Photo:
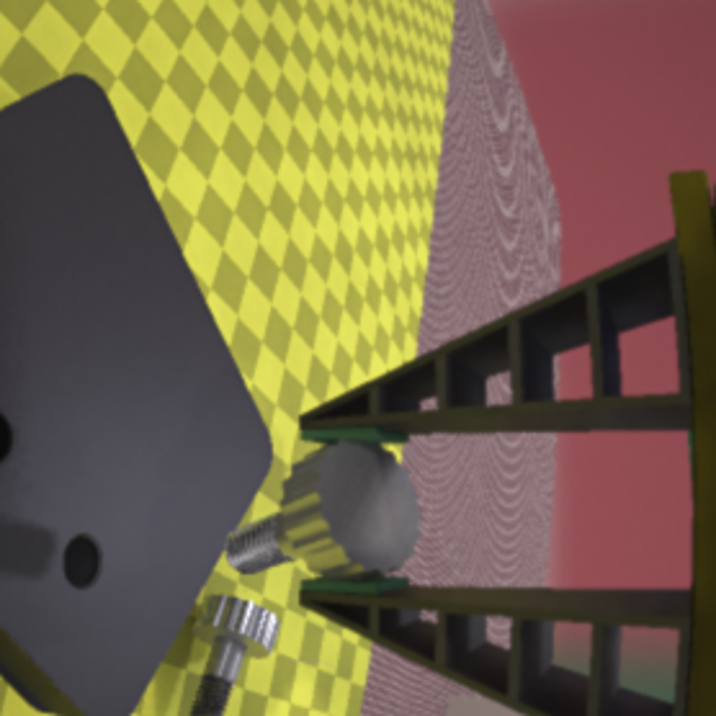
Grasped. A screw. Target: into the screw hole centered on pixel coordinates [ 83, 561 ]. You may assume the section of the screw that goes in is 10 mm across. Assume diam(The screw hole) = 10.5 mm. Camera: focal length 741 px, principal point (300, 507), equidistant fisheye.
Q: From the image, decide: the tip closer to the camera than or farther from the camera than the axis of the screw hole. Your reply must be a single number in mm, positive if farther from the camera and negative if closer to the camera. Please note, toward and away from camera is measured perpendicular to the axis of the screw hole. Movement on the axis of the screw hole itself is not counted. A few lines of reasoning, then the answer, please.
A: Tip at (243, 551), screw hole at (83, 561)
Gap along the axis ≈ 27.8 mm
Pushed straight in, it lands at (141, 547)
Its miss has a component of 57.5 px farther from the camera
Scale that way ≈ 3.2 px/mm
Offset = 57.5 / 3.2 = 18.0 mm
Answer: +18.0
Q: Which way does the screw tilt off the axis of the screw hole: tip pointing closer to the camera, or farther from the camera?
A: farther
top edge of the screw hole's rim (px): (84, 536)
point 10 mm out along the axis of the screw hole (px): (118, 563)
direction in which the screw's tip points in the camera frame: [-0.62, 0.26, 0.74]
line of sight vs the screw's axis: 37°
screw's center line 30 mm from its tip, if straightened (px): (379, 556)
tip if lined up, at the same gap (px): (187, 568)
